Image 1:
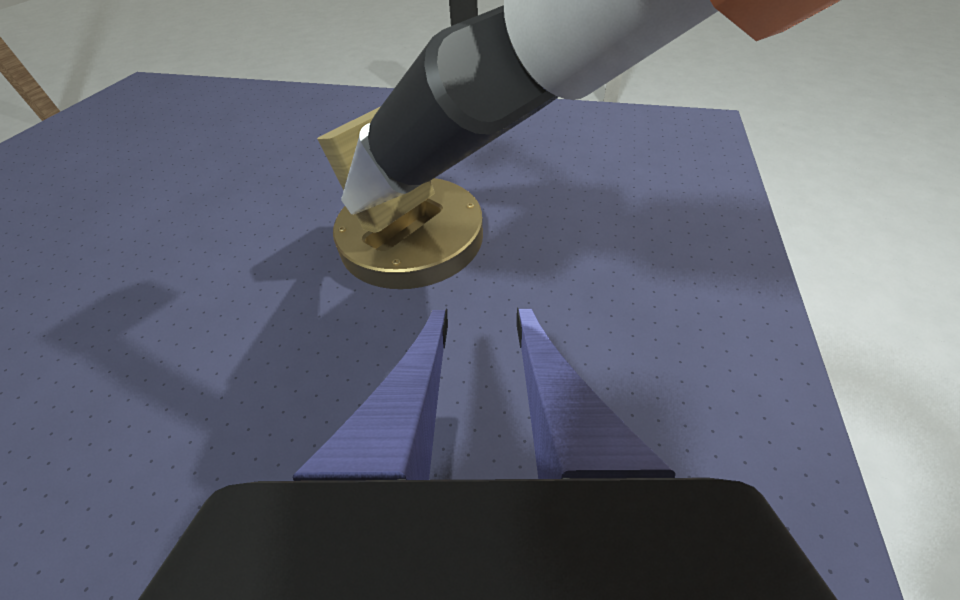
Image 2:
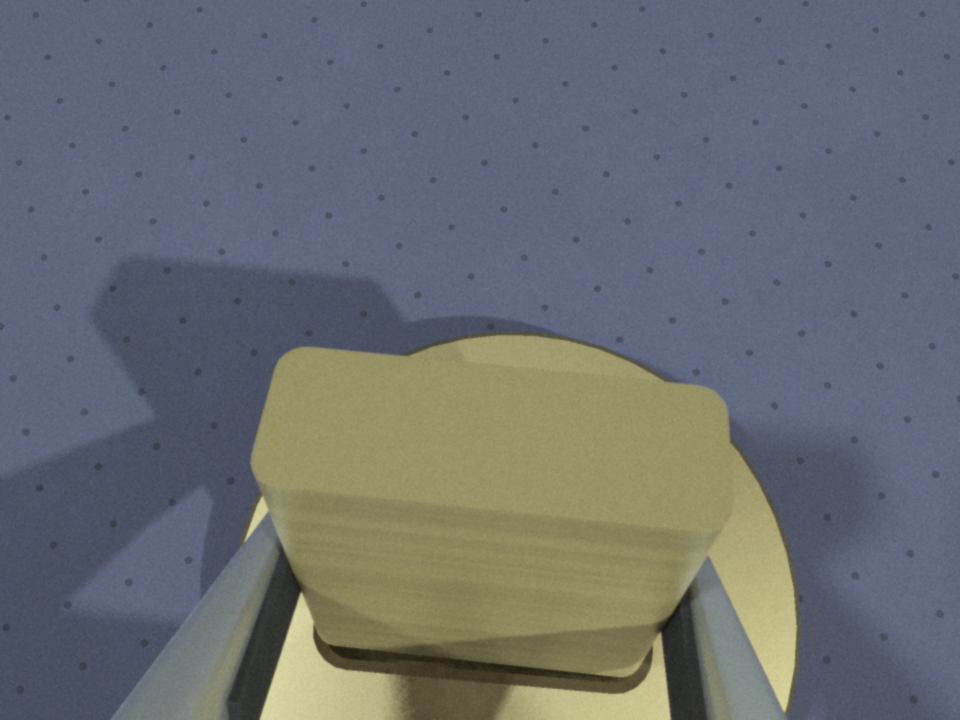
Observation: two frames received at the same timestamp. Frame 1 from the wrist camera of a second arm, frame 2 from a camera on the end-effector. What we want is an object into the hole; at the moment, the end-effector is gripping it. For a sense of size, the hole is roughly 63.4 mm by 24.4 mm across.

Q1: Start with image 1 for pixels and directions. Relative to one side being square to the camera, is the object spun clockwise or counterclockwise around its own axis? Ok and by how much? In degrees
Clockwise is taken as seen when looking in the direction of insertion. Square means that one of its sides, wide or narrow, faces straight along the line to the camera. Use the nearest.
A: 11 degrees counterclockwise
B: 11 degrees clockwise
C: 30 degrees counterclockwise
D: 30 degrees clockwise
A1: C
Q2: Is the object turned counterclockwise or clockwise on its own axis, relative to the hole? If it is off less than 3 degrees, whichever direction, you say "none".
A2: none
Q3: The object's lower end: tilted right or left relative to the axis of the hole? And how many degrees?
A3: right, 10 degrees
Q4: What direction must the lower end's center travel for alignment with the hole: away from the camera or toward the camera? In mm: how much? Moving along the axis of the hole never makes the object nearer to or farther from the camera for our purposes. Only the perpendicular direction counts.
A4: away, 0.2 mm
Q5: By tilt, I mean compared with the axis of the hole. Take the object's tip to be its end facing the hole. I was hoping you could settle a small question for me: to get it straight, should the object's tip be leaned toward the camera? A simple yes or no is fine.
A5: No
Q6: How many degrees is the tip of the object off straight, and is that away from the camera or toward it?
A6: 15°, toward the camera
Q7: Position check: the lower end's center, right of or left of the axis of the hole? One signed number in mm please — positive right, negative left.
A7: -0.6
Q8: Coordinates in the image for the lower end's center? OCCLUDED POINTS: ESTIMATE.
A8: [400, 210]
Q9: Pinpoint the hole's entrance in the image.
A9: [403, 222]
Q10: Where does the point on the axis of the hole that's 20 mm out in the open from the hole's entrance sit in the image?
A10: [398, 200]
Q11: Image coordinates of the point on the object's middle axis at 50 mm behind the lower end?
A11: [371, 144]
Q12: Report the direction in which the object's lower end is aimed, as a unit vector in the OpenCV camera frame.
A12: [0.28, 0.76, 0.58]
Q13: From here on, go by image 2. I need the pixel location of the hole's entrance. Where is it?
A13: [484, 607]
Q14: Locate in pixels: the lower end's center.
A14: [481, 605]
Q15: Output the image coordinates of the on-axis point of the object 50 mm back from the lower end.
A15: [490, 488]
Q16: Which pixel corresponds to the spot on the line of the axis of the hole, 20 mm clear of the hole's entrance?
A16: [485, 605]
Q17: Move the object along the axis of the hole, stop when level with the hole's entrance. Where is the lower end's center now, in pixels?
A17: [481, 605]
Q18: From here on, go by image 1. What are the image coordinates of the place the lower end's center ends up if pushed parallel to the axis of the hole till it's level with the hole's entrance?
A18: [402, 222]
